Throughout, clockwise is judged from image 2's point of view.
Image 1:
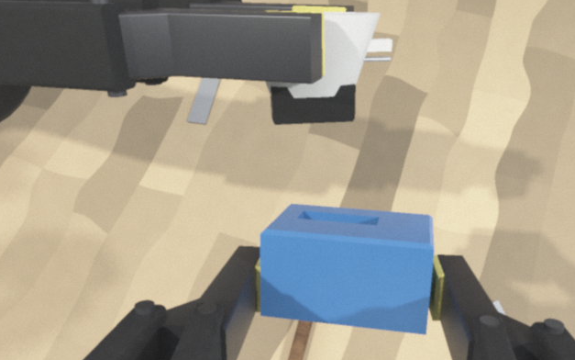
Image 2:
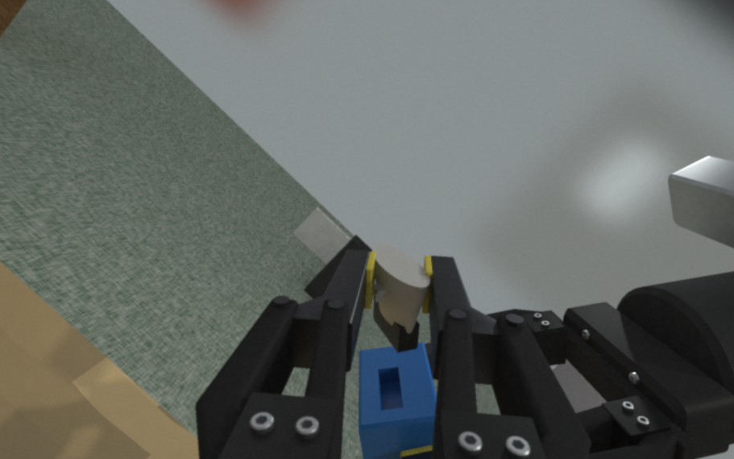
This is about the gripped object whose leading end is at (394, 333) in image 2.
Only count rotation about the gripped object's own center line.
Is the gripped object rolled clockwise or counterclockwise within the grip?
Counterclockwise
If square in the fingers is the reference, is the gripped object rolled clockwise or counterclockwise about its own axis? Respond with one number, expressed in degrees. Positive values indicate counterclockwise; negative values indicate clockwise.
26
